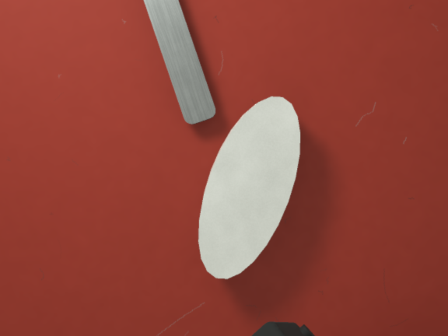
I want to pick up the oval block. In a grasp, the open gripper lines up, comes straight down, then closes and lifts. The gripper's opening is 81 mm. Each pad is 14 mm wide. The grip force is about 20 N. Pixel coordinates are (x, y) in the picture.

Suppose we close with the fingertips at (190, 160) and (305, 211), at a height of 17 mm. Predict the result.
It's held firmly, and lifts cleanly.
